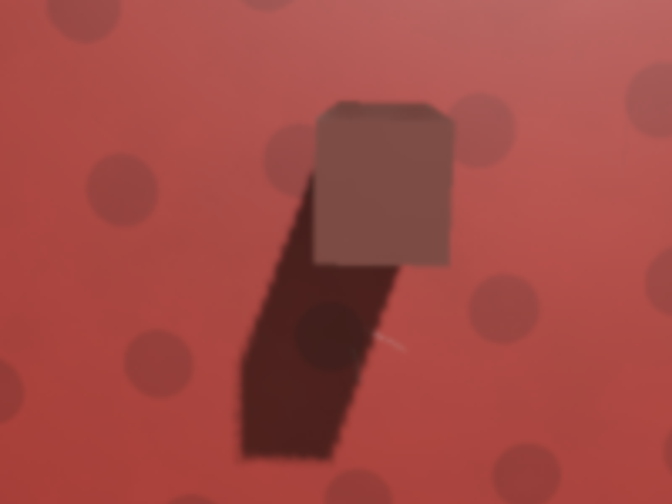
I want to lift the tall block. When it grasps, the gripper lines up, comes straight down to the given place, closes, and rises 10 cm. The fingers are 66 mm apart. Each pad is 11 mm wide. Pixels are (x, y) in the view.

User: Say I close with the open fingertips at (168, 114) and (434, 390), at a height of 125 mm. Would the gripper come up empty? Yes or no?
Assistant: Yes
